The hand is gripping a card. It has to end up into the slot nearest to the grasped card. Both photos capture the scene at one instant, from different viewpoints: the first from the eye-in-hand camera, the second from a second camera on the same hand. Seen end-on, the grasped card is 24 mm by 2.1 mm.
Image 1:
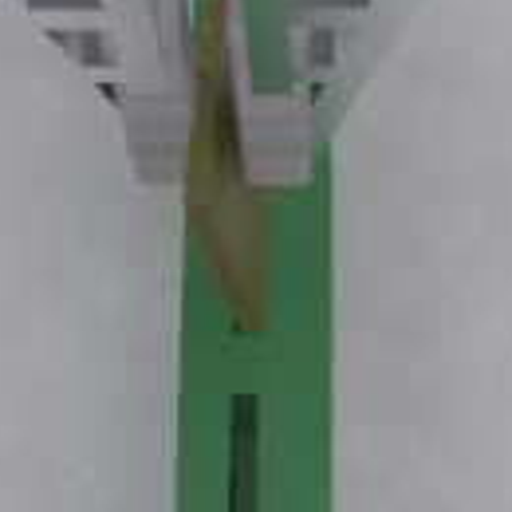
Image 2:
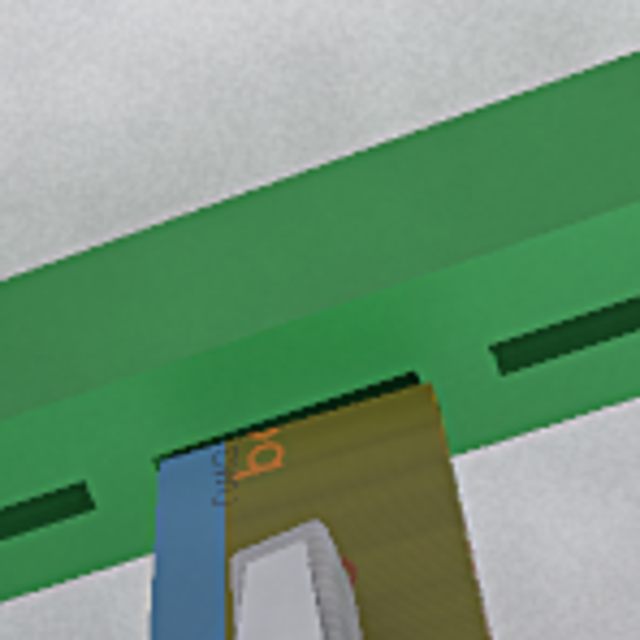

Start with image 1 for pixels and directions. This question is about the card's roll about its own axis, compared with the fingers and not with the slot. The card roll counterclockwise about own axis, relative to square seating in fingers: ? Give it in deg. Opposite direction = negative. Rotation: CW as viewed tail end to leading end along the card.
-4
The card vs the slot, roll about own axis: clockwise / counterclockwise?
clockwise
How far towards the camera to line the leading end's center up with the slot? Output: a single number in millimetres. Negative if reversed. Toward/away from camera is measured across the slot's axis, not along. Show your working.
Image 1: leading end at (261, 226), slot at (248, 224)
Image 2: leading end at (298, 431), slot at (287, 429)
Let g be the gap along the axis, d the offset away from image 1's camera, and s the offset to the right in image 1
s ≈ 1.4 mm
In image 1 it looks -0.3 mm out along the axis: 0.44 g + 0.9 d - 0.01 s = -0.3
In image 2 it looks 0.8 mm across the axis (right is positive): -0.87 d - 0.5 s = 0.8
Solving: g = 2.9 mm, d = -1.7 mm
=> -1.7
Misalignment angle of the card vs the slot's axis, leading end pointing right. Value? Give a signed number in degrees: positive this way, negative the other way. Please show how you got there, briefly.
Leading end at (261, 226)
30 mm back along its center line: (211, 87)
If it were straight, that would be at (251, 75)
The difference has a component of 41.4 px left
At about 11.45 px/mm, that's 41.4 / 11.45 = 3.6 mm
Its tail end leans asin(3.6 / 30) = 7° that way, so its leading end points right
=> 7
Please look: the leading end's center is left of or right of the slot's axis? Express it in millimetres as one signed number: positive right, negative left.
1.4
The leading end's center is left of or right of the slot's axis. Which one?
right
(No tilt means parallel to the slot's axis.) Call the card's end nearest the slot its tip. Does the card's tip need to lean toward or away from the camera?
It needs to lean toward the camera.
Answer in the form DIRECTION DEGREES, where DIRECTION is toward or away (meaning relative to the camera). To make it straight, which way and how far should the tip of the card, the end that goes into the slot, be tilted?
toward 2
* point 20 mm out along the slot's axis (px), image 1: (240, 131)
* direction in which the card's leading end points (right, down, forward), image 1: [0.12, 0.42, 0.90]
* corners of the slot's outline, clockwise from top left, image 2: (151, 458), (415, 370), (428, 400), (164, 487)
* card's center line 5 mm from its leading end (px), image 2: (301, 479)
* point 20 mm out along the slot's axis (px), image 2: (279, 622)
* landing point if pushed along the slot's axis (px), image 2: (298, 408)
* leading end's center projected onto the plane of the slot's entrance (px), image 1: (261, 239)
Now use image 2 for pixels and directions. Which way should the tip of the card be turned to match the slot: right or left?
Right
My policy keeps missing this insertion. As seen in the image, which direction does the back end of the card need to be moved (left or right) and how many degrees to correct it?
Left, 5 degrees
